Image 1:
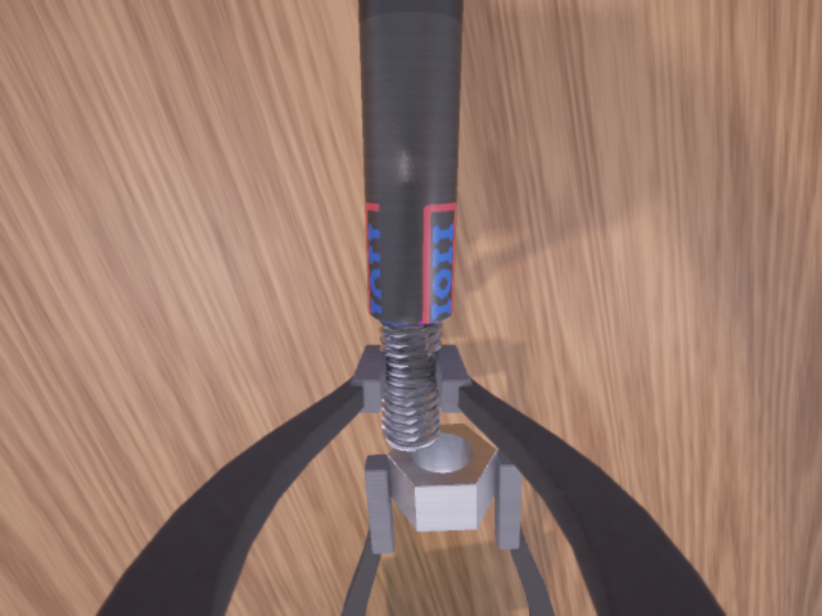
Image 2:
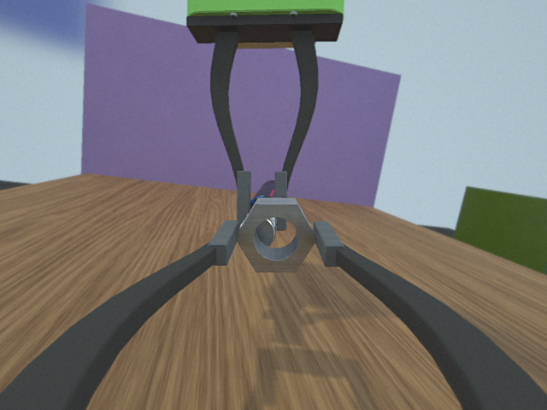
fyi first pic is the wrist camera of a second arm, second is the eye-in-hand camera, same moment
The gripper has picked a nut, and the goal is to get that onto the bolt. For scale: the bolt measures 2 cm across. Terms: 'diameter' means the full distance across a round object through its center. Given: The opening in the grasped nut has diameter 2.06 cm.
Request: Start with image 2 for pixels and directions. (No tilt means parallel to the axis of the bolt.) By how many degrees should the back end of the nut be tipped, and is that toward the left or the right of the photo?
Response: 2.7°, toward the left.

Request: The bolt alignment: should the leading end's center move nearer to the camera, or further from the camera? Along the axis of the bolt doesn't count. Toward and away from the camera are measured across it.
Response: further

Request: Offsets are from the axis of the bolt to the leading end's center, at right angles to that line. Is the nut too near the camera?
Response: Yes
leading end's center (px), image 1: (442, 451)
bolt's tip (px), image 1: (410, 434)
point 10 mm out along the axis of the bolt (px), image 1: (410, 459)
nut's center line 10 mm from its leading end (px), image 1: (442, 476)
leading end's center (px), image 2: (276, 228)
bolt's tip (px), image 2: (256, 233)
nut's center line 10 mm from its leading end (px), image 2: (276, 234)
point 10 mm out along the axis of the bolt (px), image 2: (254, 239)
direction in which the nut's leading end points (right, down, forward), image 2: [0.01, -0.20, 0.98]
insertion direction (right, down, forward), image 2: [0.06, -0.20, 0.98]
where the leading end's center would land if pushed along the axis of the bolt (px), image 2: (276, 226)
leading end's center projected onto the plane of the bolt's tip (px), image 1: (442, 441)

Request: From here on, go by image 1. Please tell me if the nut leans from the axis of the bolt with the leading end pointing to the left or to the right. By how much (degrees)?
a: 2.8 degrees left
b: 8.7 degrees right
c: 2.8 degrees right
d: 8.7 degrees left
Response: a
